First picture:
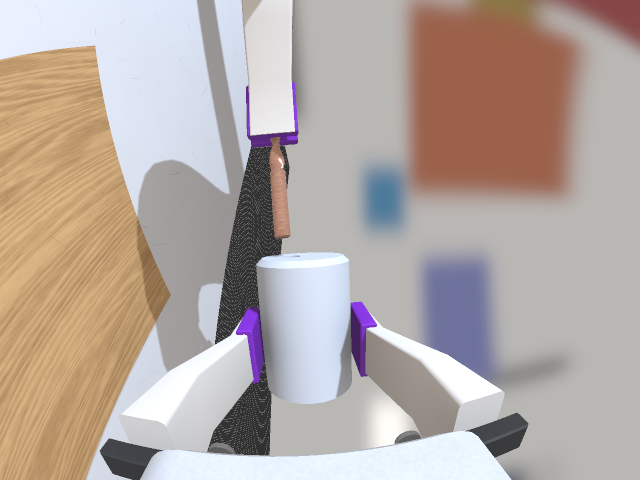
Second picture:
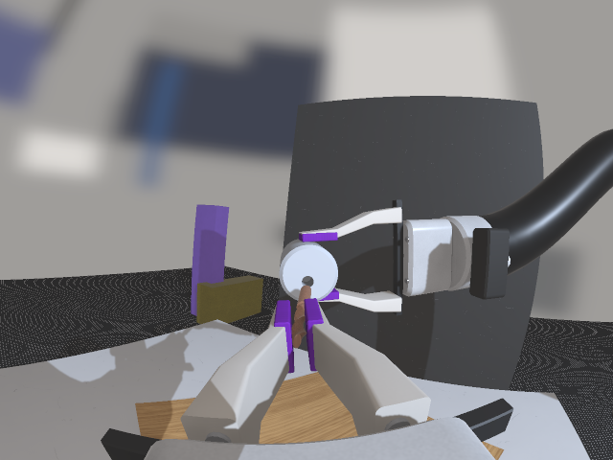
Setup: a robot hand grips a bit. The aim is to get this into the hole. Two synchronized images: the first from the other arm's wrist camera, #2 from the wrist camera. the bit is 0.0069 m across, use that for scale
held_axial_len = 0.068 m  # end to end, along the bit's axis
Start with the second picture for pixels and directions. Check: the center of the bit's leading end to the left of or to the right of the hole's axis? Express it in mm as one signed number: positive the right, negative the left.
-2
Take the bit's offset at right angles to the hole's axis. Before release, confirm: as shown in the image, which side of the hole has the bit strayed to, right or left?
Left
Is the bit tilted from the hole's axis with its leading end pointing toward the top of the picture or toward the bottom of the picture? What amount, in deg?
Up, 3 degrees
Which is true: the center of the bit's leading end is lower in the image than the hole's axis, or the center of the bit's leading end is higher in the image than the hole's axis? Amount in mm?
Lower, 4 mm
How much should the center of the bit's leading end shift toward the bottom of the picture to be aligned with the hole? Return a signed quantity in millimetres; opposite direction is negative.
-4
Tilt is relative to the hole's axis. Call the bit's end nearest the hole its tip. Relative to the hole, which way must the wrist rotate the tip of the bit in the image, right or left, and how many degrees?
Left, 7 degrees
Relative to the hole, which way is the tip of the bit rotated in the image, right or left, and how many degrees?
Right, 7 degrees
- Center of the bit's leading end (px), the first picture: [282, 237]
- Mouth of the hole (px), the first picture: [291, 256]
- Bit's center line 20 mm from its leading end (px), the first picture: [279, 192]
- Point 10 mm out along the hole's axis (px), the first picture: [290, 233]
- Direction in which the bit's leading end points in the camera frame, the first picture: [0.10, 0.99, -0.09]
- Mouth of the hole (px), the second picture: [307, 281]
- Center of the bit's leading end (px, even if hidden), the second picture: [306, 290]
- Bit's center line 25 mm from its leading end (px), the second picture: [303, 304]
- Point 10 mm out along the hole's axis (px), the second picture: [309, 285]
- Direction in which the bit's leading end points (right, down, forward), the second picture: [0.05, -0.09, 0.99]
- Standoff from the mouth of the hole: 8 mm
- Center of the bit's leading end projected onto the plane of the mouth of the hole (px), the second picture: [305, 287]
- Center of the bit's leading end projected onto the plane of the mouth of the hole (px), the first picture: [283, 256]
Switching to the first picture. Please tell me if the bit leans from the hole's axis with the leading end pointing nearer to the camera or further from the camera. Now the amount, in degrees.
Nearer, 8 degrees
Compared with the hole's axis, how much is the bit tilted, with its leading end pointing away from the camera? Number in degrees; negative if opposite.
-8
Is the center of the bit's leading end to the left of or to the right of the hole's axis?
Left
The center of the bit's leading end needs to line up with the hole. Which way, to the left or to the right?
Right
